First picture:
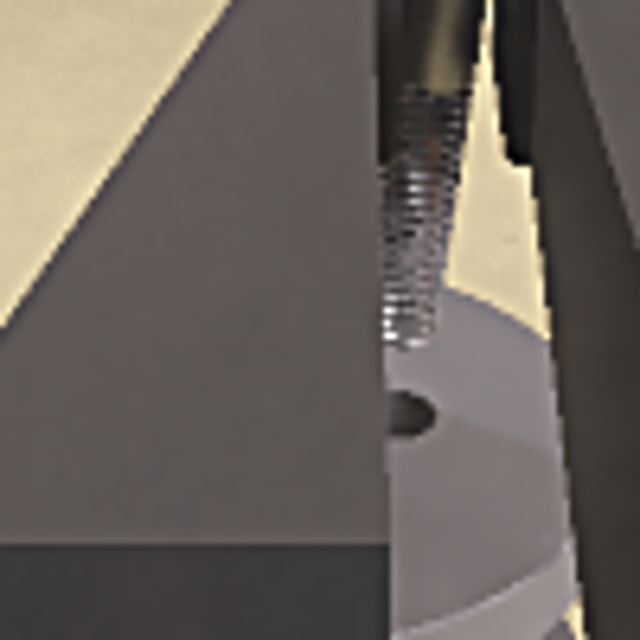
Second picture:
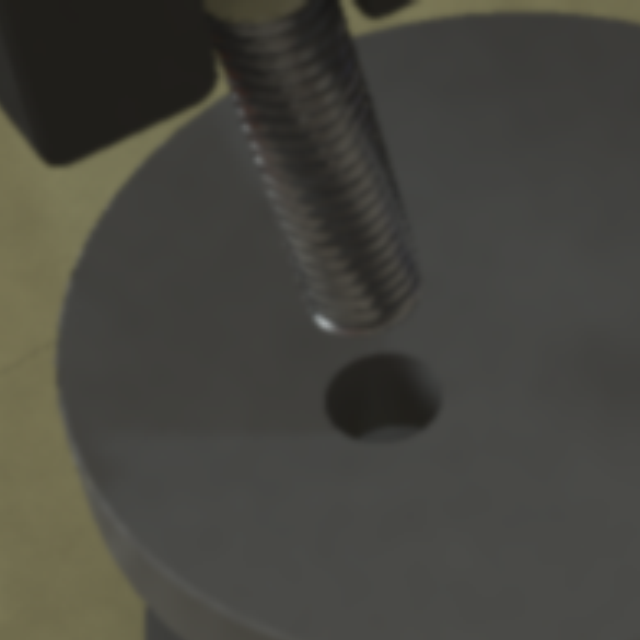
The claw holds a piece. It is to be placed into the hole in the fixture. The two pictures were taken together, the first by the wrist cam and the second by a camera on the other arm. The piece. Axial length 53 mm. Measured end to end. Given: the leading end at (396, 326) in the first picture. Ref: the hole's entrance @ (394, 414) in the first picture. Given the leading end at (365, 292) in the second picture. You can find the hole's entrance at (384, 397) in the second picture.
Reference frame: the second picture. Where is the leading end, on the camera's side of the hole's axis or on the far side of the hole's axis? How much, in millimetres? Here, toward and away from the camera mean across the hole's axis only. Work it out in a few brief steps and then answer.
The second picture: leading end at (365, 292), hole at (384, 397)
The first picture: leading end at (396, 326), hole at (394, 414)
Let g be the gap along the axis, d the offset away from the second picture's camera, and s the offset to the right in the second picture
s ≈ 0.0 mm
In the second picture it looks 6.8 mm out along the axis: 0.68 g + 0.74 d = 6.8
In the first picture it looks 8.2 mm out along the axis: 0.82 g - 0.53 d + 0.22 s = 8.2
Solving: g = 10.0 mm, d = 0.0 mm
Final answer: 0.0 mm
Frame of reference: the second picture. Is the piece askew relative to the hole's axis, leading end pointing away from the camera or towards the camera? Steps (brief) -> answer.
If it were straight, the piece would be seen about 45° from end-on
It's seen about 42° from end-on
Its rear end leans 45 - 42 = 3° towards the camera, so its leading end points away from the camera
Final answer: away
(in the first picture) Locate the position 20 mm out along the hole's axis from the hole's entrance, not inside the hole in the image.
(396, 236)
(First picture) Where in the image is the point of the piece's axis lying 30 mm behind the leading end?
(437, 43)
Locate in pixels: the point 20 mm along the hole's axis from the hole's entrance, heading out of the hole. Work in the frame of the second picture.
(346, 176)
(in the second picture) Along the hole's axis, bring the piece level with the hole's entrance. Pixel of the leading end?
(383, 397)
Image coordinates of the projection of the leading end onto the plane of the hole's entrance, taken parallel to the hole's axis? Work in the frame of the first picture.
(395, 414)
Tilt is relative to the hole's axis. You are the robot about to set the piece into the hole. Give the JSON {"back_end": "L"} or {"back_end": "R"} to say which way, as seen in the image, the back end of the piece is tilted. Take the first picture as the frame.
{"back_end": "R"}
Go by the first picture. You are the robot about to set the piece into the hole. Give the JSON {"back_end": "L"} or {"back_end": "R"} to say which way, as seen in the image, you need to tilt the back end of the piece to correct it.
{"back_end": "L"}
